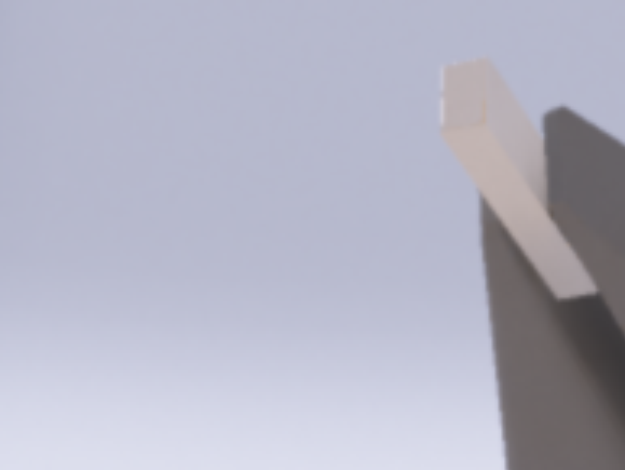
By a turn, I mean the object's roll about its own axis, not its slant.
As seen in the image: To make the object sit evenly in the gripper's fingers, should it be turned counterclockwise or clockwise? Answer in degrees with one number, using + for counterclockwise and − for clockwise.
5

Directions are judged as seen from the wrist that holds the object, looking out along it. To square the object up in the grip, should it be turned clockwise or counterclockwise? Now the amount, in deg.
5 degrees clockwise

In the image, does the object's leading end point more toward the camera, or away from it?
toward

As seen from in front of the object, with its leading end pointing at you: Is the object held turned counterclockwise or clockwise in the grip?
clockwise
